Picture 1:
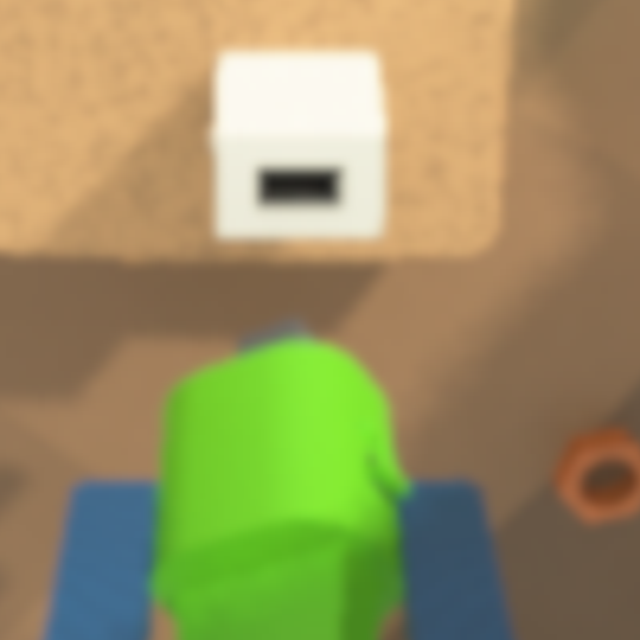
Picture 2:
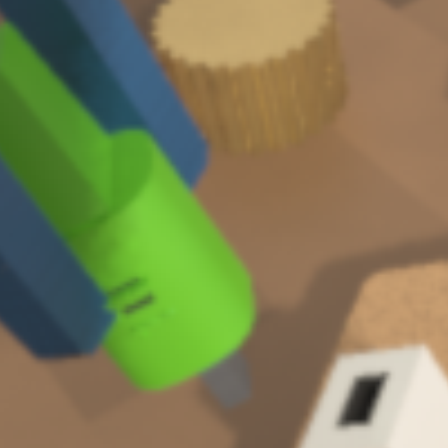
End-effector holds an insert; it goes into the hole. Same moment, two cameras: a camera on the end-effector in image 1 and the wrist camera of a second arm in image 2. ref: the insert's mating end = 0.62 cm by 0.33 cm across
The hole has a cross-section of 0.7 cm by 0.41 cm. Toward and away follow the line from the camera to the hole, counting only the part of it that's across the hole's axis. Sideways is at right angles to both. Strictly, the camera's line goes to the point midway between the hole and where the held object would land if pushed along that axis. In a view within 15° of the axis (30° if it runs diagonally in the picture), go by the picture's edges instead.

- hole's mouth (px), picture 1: [300, 187]
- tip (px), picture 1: [275, 339]
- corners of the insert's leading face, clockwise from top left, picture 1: [236, 339], [297, 315], [315, 338], [254, 361]
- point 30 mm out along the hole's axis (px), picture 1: [307, 413]
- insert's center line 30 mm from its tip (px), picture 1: [277, 572]
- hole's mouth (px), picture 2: [362, 399]
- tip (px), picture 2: [238, 386]
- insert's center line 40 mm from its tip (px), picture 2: [39, 129]
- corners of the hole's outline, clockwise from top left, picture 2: [356, 377], [387, 373], [368, 422], [337, 426]
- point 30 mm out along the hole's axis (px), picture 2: [226, 208]
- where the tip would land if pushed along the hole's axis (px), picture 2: [247, 399]
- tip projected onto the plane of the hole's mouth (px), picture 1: [275, 323]

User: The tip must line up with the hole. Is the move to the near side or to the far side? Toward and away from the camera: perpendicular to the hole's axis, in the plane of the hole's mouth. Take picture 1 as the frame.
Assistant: near side

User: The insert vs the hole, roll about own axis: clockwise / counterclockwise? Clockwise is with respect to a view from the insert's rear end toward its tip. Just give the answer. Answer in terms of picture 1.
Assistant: counterclockwise

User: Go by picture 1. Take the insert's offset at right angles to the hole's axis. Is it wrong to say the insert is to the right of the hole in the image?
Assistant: Yes

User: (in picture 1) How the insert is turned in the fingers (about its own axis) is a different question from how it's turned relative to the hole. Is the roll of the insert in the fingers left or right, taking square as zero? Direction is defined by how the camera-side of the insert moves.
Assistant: left

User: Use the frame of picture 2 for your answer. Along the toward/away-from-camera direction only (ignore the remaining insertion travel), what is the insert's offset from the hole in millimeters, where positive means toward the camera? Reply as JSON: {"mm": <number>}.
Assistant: {"mm": -13.3}

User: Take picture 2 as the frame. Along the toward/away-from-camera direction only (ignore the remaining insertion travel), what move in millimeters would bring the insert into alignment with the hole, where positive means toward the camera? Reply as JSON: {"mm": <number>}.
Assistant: {"mm": 13.3}
